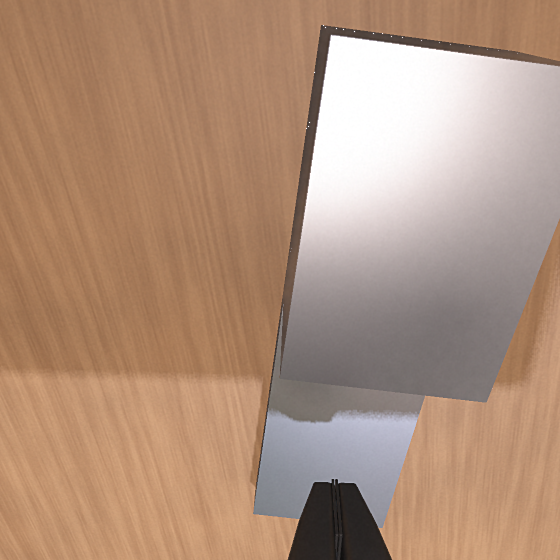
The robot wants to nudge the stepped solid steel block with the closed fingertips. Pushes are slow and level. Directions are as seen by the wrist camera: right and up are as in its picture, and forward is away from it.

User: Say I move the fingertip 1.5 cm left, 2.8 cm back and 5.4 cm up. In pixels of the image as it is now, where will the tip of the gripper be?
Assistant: (269, 275)

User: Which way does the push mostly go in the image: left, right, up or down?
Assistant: up

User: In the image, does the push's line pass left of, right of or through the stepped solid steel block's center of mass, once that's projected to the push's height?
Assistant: Left of it

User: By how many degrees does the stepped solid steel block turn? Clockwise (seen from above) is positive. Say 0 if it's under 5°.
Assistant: 20

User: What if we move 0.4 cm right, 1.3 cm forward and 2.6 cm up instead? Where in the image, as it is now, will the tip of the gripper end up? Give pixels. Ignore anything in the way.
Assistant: (343, 379)

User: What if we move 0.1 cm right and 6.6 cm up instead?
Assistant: (338, 223)
